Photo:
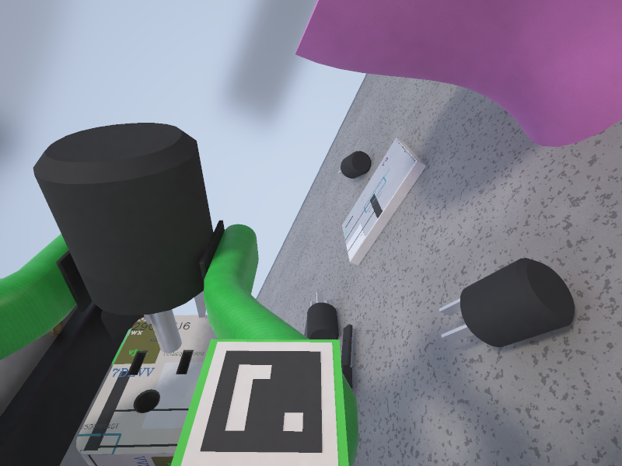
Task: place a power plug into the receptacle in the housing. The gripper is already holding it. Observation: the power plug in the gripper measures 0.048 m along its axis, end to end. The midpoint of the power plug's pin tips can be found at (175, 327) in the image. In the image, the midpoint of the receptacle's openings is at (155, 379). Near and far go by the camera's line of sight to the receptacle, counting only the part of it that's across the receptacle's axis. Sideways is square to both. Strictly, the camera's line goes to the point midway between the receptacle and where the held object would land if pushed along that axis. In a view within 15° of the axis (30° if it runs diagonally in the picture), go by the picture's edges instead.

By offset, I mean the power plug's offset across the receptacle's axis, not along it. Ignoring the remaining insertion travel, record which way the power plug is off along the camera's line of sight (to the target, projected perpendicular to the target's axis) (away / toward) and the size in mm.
Away, 1.1 mm
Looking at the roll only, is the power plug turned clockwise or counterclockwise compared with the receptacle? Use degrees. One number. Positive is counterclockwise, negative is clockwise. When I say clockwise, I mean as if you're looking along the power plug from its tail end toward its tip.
8
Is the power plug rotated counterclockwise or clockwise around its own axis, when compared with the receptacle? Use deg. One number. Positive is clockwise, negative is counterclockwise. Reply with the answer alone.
-8
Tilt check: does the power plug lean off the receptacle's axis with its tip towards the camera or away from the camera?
towards
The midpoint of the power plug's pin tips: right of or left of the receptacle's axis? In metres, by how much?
0.0082 m right
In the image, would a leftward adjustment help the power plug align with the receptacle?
Yes
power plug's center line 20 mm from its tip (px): (156, 263)
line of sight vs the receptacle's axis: 38 deg
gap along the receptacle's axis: 0.0138 m
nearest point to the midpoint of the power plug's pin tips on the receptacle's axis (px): (141, 344)
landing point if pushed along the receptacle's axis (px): (185, 361)
